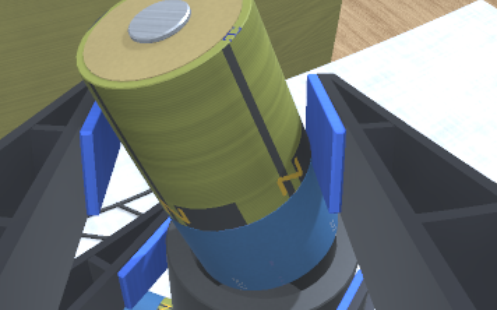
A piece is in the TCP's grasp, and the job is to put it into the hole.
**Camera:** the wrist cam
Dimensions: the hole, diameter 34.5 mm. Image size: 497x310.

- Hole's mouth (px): (263, 238)
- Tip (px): (267, 230)
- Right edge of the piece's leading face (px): (338, 219)
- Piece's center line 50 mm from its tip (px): (184, 71)
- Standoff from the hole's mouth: 6.1 mm
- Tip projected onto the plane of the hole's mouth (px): (266, 246)
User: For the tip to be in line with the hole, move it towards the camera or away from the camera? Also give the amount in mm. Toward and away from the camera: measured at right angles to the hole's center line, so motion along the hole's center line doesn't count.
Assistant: Away, 2.2 mm
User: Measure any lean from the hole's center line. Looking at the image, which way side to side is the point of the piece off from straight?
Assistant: Right
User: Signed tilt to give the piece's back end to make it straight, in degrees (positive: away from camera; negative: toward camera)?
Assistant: +2°
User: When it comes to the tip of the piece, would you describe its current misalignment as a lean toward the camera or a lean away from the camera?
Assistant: Away
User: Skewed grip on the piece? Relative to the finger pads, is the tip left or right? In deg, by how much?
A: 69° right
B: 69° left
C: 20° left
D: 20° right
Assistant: D
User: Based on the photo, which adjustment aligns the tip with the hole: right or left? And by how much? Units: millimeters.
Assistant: Left, 0.7 mm
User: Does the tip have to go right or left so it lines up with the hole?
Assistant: Left
